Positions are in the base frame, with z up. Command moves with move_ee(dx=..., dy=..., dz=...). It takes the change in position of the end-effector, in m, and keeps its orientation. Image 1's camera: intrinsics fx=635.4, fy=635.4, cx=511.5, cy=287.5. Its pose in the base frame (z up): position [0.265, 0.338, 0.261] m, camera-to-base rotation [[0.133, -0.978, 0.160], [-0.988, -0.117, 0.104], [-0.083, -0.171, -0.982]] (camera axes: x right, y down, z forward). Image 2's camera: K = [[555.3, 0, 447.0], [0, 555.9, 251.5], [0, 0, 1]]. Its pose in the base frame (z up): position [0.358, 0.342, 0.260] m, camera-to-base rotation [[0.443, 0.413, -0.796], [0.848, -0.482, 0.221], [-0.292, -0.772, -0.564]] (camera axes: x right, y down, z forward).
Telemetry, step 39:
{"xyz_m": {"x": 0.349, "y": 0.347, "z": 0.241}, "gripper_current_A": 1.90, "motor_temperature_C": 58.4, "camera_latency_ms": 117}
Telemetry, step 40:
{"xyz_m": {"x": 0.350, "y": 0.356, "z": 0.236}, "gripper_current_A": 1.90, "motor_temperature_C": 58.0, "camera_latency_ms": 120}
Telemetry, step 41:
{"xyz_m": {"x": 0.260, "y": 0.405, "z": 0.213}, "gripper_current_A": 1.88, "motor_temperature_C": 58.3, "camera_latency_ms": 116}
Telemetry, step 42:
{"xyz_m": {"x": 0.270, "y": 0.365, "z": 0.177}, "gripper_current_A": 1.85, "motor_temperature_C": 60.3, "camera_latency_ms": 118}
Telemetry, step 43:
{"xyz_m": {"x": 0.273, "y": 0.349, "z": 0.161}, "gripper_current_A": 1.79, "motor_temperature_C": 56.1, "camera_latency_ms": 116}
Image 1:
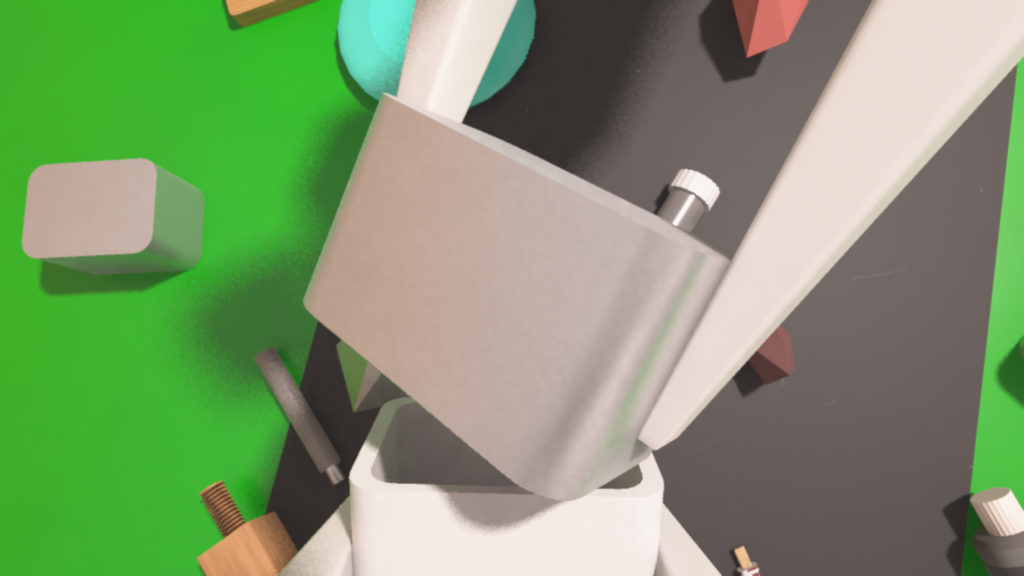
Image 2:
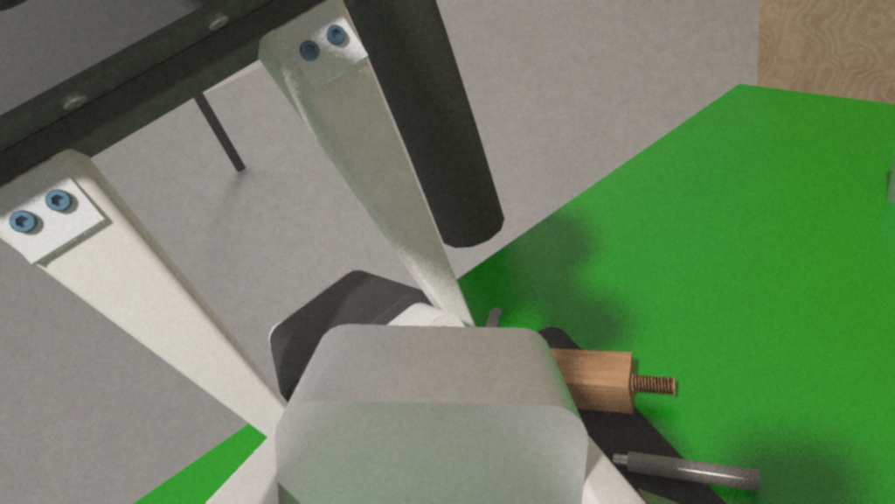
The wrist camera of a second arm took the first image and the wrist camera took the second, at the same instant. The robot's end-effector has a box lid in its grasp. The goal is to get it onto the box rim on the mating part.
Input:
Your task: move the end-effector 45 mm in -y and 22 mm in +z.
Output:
move_ee(dx=0.000, dy=-0.045, dz=0.022)
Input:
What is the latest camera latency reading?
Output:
116 ms
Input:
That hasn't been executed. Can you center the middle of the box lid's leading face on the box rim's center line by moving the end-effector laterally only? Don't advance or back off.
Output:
move_ee(dx=0.003, dy=-0.004, dz=-0.006)
